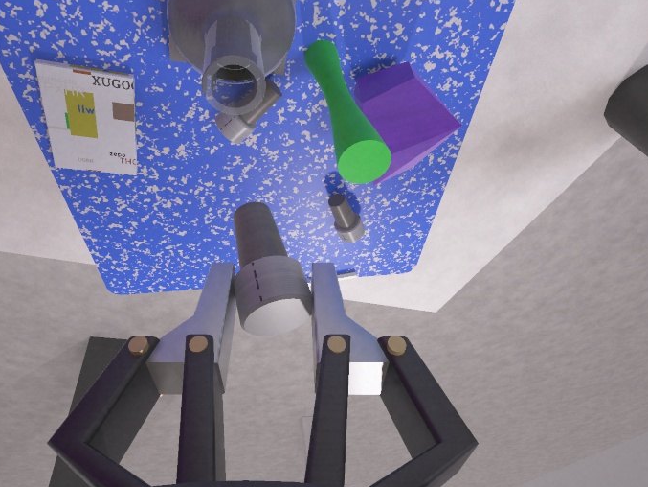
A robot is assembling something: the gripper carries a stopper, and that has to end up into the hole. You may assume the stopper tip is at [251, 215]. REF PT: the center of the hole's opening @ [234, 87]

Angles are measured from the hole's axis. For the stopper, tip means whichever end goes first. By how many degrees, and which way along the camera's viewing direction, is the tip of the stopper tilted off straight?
4.0° toward the camera
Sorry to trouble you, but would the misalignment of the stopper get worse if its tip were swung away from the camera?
No
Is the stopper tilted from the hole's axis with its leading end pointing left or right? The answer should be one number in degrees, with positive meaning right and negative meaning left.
-8.5
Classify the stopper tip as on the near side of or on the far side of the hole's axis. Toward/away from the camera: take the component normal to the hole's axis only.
Far side
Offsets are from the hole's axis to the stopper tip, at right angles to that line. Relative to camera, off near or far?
Far
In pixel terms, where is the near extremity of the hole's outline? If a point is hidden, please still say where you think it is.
[233, 64]
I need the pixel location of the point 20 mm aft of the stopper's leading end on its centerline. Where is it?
[263, 257]
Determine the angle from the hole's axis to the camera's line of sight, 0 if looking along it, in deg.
26.1
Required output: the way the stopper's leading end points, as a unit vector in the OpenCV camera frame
[-0.26, -0.71, 0.65]
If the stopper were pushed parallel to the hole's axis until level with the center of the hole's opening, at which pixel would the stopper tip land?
[248, 159]
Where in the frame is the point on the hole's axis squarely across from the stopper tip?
[235, 138]
